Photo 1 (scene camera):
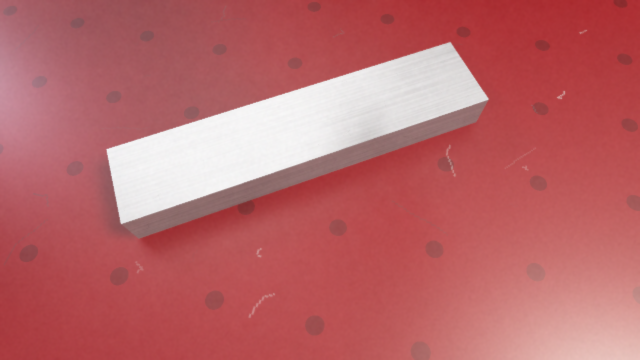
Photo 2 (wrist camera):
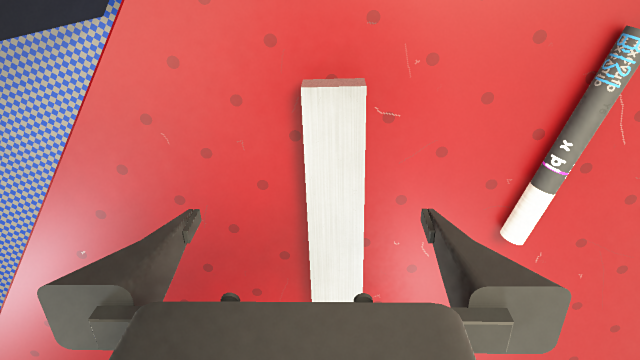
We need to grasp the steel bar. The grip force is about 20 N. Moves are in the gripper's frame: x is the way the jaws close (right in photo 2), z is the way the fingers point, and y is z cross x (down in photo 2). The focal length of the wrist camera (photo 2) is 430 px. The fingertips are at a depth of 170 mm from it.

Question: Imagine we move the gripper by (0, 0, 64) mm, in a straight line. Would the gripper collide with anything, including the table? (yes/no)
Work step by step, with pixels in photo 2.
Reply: Path of the gripper's tip: (309, 214) to (315, 150)
Height above the table: 108 mm to 44 mm
Nothing is in the way.
Answer: no

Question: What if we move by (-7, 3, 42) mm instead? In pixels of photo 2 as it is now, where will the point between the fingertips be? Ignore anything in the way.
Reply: (299, 174)

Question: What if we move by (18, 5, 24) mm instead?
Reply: (351, 195)

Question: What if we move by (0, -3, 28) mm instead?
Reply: (312, 176)

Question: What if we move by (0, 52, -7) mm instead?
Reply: (312, 324)
